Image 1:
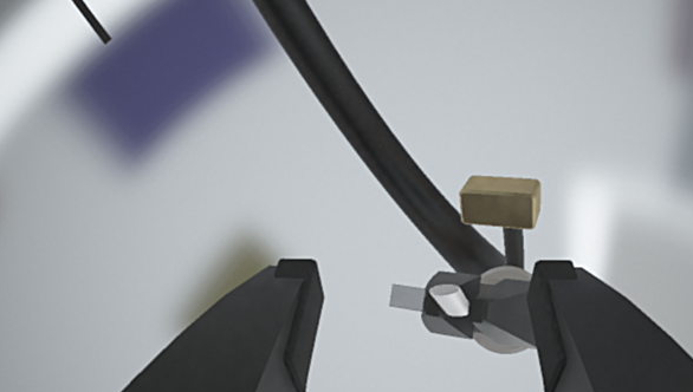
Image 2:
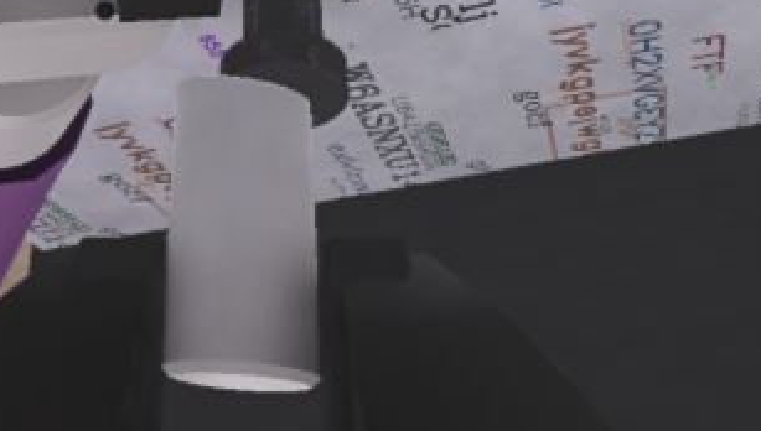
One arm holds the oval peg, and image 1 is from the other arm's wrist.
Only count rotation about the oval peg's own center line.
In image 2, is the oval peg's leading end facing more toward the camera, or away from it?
away

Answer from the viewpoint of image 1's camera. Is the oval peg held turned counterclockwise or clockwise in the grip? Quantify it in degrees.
counterclockwise, 13°

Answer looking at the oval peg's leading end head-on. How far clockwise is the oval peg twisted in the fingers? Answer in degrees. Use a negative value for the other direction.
-13
